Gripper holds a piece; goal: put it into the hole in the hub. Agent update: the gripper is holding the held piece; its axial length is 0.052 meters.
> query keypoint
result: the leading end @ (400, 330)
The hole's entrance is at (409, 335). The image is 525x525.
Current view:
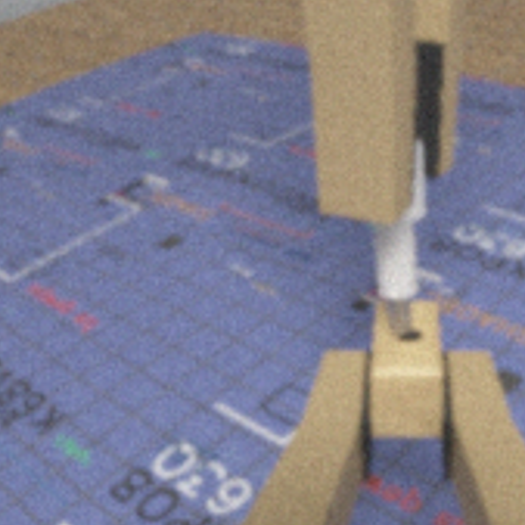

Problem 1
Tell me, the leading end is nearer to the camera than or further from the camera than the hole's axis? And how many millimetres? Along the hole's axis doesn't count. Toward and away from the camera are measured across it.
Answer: nearer, 1 mm
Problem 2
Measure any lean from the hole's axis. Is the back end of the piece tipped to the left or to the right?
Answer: left
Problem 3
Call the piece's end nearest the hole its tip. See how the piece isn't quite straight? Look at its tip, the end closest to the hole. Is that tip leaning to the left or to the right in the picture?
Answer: Right
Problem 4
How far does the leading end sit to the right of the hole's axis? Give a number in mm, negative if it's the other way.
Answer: -2
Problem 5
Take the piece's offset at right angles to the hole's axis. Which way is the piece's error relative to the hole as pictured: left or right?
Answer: Left
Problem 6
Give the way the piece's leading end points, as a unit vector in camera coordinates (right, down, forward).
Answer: [0.06, 0.90, 0.43]
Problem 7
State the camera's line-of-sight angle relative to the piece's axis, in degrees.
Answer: 66 degrees
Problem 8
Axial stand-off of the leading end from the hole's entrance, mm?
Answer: 2 mm
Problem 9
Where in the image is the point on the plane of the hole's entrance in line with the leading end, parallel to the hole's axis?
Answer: (400, 336)
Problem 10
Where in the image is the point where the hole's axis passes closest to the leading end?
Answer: (409, 328)
